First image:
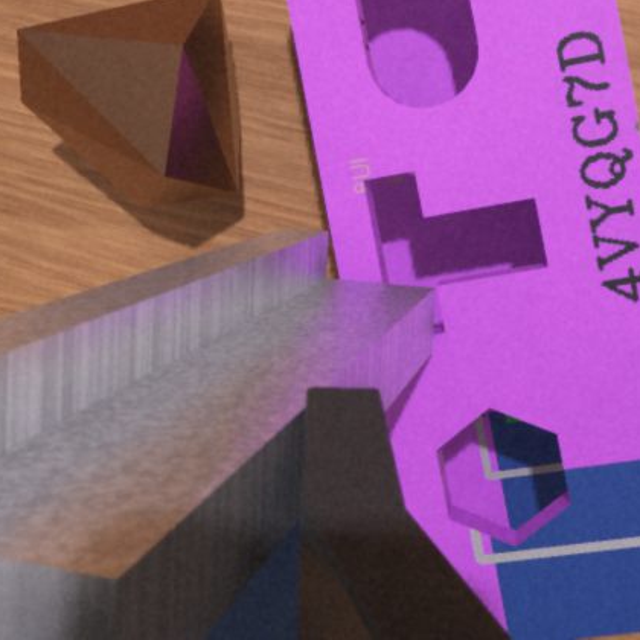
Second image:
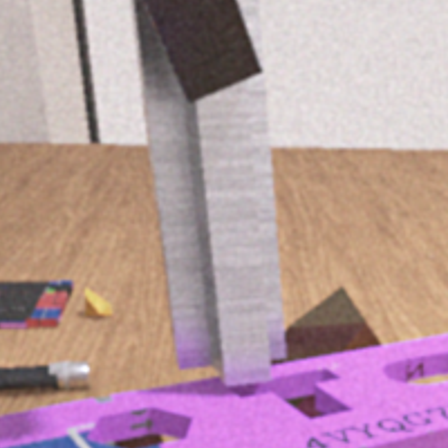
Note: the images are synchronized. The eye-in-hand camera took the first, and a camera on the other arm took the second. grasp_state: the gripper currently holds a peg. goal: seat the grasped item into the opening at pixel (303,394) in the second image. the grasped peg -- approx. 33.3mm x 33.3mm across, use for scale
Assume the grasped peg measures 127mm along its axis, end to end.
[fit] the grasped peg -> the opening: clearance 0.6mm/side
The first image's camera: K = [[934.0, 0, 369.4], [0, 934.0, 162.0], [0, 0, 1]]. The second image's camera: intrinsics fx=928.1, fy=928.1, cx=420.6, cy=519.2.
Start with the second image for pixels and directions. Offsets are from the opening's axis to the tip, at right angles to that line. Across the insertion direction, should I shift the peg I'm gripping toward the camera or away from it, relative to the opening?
I should shift it toward the camera.

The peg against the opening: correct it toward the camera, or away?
toward the camera

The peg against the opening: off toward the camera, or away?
away

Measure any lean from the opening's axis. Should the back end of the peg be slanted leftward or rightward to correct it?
It should be slanted rightward.

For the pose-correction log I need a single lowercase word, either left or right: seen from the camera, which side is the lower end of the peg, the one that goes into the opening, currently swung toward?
right

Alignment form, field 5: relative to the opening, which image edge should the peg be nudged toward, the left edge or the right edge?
Right edge

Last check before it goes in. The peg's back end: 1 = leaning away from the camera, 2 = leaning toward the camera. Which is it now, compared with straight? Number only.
1

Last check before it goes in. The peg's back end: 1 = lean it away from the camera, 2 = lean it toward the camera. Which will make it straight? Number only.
2
